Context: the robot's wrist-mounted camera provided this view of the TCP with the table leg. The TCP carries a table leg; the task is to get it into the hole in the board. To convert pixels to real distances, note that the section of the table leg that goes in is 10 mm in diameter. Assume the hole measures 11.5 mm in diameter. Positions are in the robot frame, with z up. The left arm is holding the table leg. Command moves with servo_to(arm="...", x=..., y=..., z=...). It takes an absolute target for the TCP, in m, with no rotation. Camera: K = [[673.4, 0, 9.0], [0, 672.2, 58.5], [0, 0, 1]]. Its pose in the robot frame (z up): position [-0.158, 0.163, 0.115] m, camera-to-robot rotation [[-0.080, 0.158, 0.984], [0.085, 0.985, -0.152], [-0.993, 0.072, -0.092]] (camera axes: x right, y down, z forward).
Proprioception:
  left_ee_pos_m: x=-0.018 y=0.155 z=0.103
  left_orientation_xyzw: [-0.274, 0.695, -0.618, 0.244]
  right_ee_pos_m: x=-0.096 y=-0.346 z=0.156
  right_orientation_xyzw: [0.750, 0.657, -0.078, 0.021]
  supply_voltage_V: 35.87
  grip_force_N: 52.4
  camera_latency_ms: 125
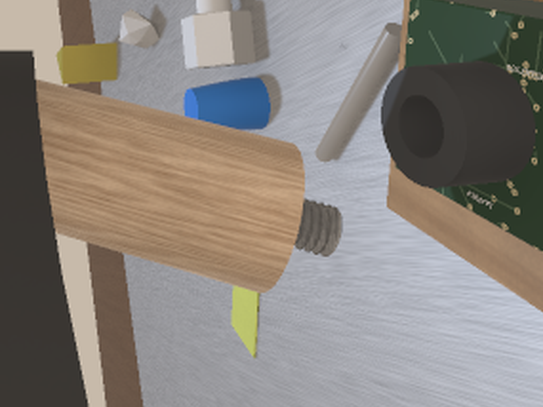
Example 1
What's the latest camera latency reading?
125 ms

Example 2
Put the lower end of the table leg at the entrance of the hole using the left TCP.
servo_to(arm="left", x=-0.030, y=0.137, z=0.090)

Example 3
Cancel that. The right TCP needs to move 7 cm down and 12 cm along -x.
servo_to(arm="right", x=-0.216, y=-0.346, z=0.086)
